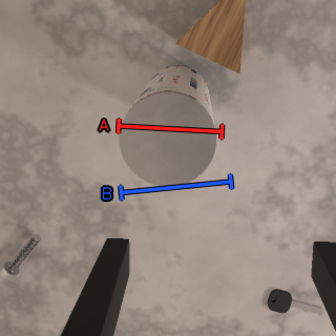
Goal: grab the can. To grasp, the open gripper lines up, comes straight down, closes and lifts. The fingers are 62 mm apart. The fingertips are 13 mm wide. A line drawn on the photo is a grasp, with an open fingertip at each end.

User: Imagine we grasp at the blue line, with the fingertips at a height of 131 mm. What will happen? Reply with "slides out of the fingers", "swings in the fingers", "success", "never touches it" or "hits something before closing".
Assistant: slides out of the fingers
